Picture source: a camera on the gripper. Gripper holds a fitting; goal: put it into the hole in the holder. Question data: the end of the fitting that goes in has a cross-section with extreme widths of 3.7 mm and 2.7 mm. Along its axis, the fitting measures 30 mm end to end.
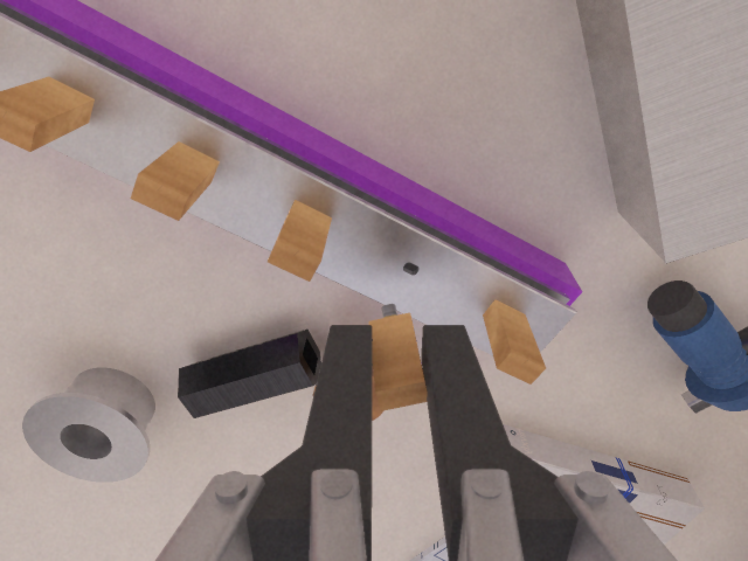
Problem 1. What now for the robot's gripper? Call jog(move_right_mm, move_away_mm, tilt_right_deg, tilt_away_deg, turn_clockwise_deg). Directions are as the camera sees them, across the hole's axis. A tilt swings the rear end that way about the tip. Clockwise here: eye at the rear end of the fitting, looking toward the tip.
jog(6.0, -4.9, -6, -4, 41)
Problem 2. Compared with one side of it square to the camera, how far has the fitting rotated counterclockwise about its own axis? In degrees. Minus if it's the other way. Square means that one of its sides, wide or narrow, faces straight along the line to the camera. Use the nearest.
4.2
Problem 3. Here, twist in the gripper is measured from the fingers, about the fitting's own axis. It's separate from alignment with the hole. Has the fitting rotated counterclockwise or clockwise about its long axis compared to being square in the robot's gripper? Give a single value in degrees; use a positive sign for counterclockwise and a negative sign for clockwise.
12.1
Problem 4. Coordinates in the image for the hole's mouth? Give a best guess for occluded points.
[411, 268]
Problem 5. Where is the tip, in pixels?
[388, 308]
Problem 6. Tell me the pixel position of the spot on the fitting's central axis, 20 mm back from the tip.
[397, 362]
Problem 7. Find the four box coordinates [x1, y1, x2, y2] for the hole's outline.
[402, 262, 419, 275]
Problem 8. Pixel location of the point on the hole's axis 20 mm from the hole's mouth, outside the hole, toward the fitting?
[413, 310]
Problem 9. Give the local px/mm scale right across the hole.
3.7
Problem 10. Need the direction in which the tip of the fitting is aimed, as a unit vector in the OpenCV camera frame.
[-0.07, -0.56, 0.82]
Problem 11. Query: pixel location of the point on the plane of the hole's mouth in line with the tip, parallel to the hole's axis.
[389, 285]
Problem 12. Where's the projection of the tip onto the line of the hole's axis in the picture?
[412, 291]
